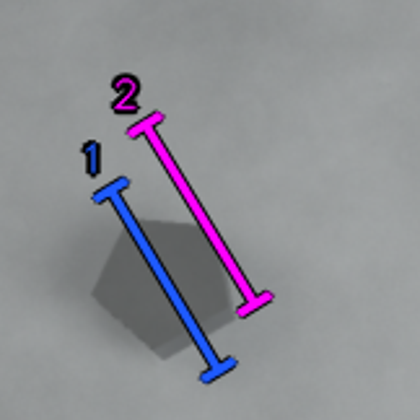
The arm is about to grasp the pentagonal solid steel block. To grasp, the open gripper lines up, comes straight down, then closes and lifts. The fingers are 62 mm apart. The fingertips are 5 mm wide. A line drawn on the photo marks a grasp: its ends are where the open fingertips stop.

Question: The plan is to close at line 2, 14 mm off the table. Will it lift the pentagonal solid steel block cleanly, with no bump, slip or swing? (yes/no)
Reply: no
